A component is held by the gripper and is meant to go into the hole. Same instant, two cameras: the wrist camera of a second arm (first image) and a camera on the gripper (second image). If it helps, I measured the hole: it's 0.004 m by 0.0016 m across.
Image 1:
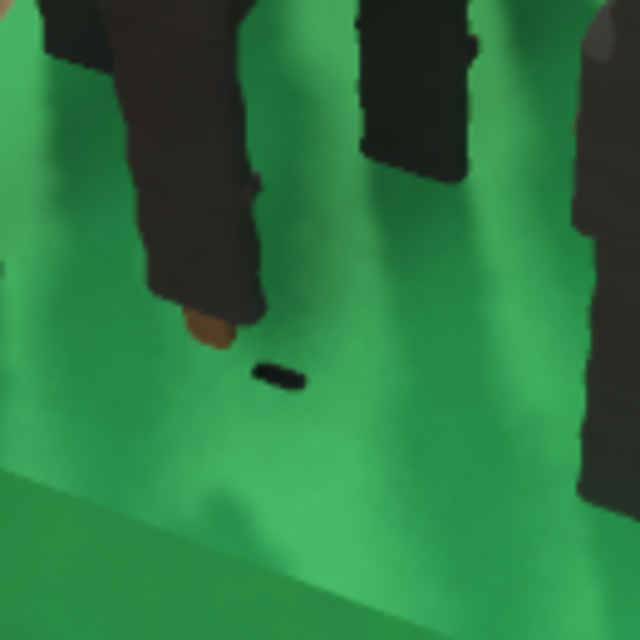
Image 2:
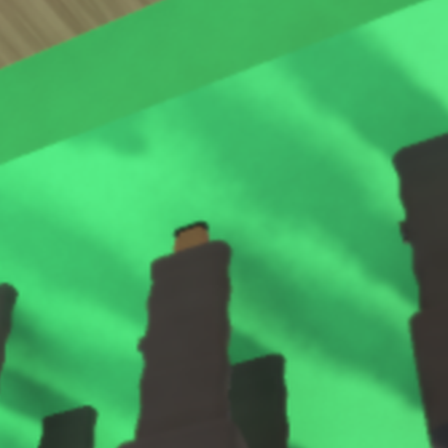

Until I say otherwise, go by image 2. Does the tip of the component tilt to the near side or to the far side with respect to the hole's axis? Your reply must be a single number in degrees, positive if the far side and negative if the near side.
1
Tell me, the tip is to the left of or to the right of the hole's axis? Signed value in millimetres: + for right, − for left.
0.1
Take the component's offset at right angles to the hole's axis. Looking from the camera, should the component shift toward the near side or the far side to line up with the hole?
Far side
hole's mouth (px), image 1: (279, 376)
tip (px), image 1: (212, 340)
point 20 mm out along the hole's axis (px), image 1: (262, 167)
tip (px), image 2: (191, 233)
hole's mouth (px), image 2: (191, 230)
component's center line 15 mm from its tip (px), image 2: (187, 328)
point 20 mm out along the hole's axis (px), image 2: (186, 353)
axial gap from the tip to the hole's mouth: 7.8 mm
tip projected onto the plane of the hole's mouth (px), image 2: (193, 189)
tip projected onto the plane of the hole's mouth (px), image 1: (221, 416)
